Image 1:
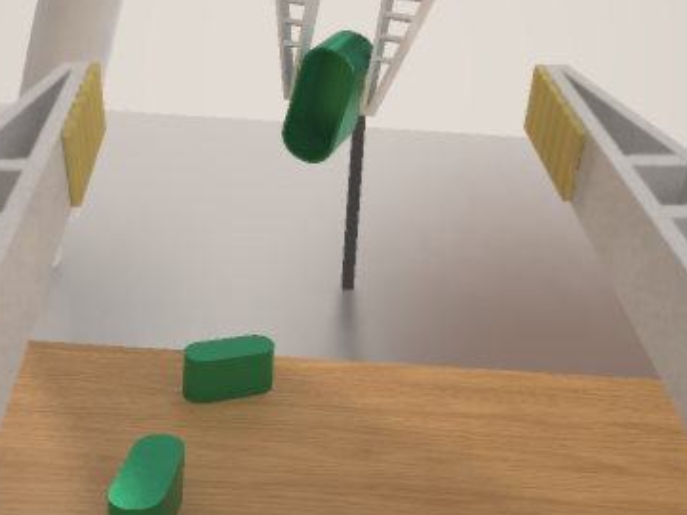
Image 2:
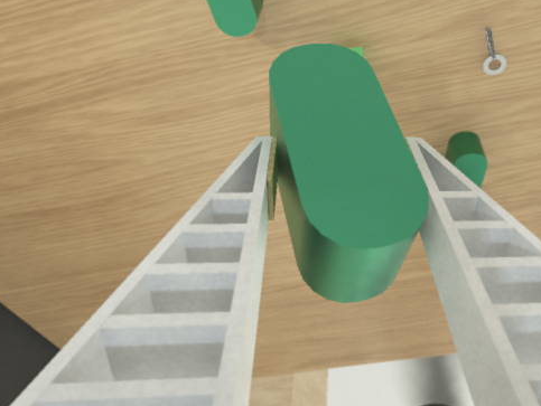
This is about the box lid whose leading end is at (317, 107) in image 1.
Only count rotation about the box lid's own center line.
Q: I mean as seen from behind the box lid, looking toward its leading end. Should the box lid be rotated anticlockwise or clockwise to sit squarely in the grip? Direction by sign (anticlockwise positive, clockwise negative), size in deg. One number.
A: -13

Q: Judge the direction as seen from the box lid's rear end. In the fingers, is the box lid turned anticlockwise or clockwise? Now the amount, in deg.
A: anticlockwise, 13°

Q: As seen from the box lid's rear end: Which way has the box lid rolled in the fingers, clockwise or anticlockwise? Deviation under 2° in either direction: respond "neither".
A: anticlockwise
